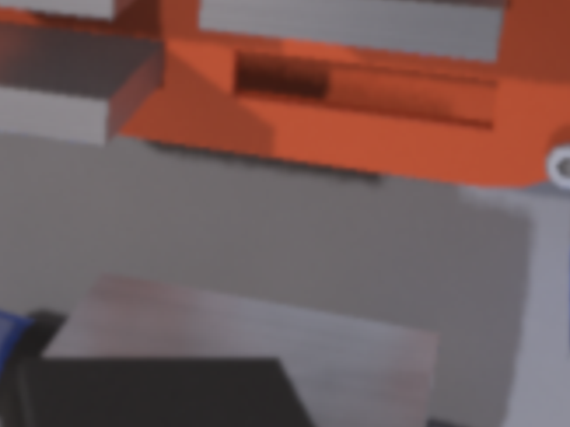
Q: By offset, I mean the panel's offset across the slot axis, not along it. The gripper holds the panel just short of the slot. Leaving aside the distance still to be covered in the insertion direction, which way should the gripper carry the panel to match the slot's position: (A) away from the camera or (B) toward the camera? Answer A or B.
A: B
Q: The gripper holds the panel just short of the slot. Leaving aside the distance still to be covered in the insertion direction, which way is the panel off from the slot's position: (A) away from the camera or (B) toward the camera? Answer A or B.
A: A
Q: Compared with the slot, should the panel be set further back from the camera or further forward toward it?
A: Further forward
